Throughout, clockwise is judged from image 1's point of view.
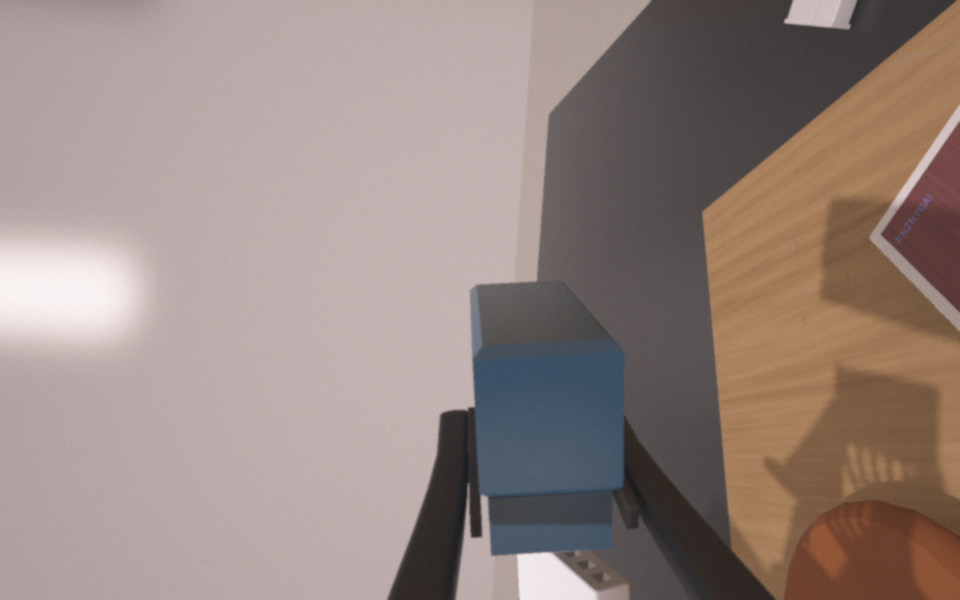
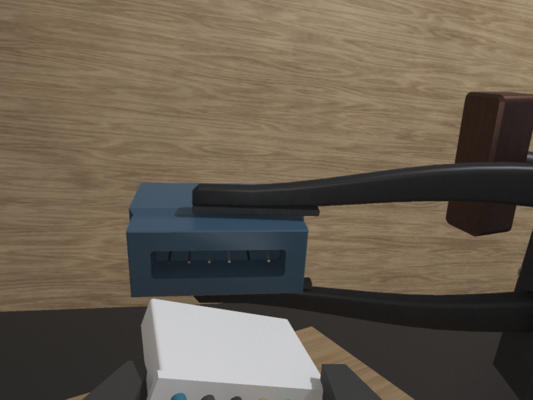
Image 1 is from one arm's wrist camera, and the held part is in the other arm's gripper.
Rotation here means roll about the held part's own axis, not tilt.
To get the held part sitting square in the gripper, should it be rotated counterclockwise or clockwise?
Clockwise
